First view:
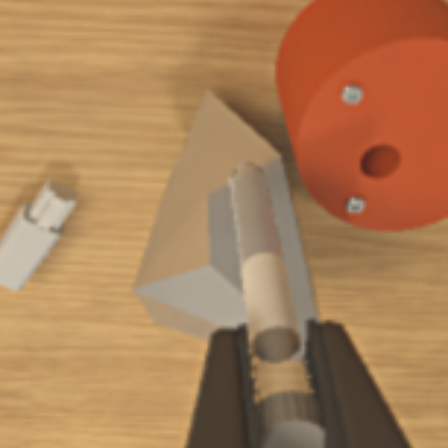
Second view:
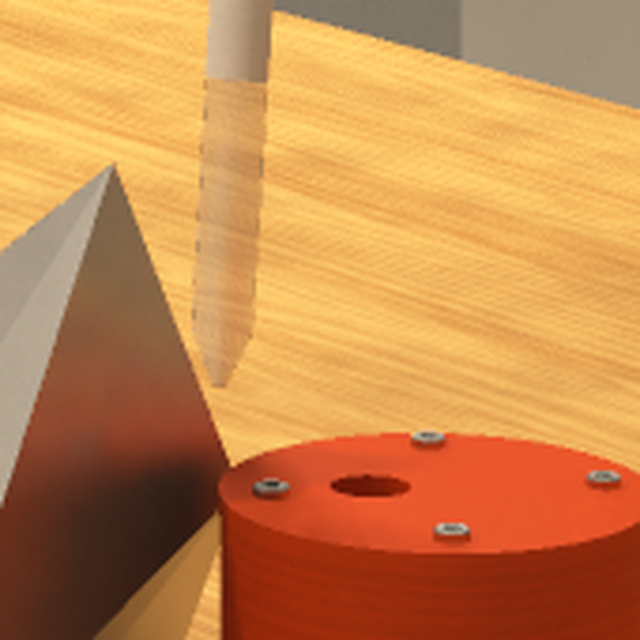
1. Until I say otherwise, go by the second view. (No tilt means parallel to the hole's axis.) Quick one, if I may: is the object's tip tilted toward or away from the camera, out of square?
Toward
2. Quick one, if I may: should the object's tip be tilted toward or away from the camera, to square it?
Away
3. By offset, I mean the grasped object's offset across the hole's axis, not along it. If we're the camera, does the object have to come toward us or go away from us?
toward us
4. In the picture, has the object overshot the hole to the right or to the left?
It has overshot to the left.
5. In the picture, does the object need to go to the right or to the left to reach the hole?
It needs to go to the right.
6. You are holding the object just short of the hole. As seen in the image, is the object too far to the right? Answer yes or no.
No
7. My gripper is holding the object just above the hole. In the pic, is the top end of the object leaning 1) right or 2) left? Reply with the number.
1
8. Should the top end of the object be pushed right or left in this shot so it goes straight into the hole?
Left.
